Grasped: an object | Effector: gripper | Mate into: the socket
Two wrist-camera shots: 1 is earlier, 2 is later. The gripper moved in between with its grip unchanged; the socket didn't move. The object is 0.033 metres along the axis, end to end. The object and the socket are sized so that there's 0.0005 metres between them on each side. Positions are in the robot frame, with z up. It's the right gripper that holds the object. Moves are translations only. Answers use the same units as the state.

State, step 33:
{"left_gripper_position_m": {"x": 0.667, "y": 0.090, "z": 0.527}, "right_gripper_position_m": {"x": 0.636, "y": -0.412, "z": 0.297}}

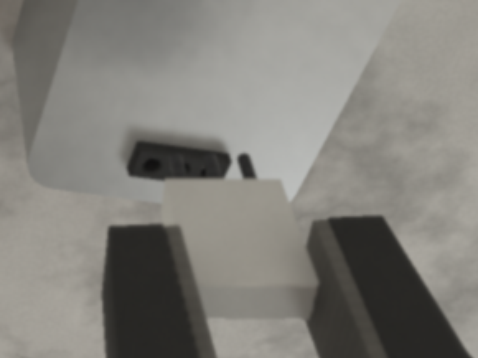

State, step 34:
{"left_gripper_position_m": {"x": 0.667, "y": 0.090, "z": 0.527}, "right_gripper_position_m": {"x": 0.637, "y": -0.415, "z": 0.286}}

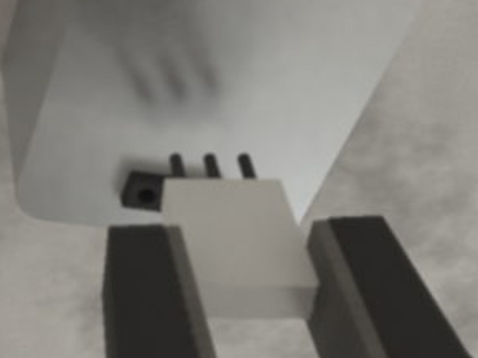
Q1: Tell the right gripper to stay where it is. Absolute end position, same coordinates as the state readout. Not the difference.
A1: {"x": 0.637, "y": -0.415, "z": 0.286}
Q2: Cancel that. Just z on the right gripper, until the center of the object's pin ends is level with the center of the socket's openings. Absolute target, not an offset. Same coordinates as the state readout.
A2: {"x": 0.637, "y": -0.415, "z": 0.283}
